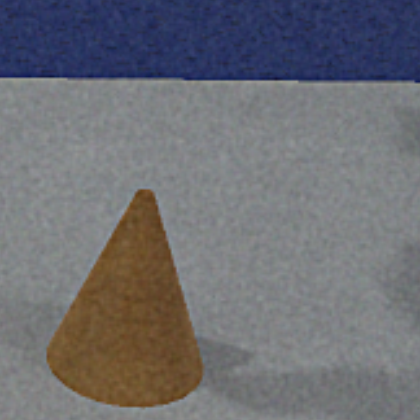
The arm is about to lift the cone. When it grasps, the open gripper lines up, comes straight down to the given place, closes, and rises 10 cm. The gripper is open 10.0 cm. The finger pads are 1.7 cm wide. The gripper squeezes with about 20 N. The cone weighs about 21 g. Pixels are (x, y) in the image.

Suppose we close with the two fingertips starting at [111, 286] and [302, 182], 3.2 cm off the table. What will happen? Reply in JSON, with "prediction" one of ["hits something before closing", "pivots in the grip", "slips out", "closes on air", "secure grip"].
{"prediction": "secure grip"}
